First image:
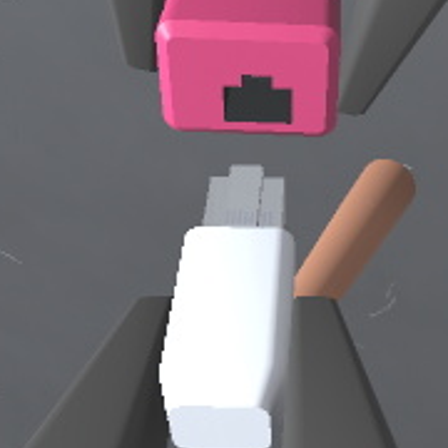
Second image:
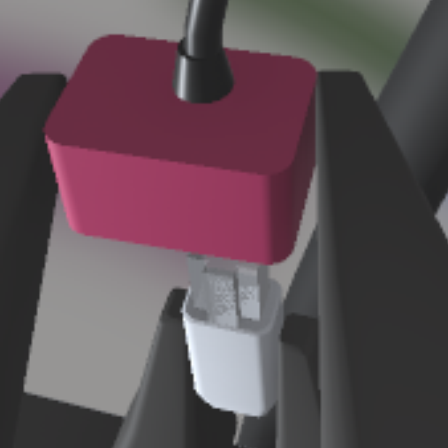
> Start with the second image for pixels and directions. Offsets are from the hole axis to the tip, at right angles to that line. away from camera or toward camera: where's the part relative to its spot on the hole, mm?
away from camera, 4.1 mm

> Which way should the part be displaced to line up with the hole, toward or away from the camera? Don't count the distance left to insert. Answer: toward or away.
toward

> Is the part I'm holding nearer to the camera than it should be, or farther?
It's farther than it should be.

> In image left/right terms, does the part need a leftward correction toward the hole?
Yes

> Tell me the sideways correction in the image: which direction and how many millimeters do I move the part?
Left, 1.2 mm

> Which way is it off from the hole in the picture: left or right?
Right

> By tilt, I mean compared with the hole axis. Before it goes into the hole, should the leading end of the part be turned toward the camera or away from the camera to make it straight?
away
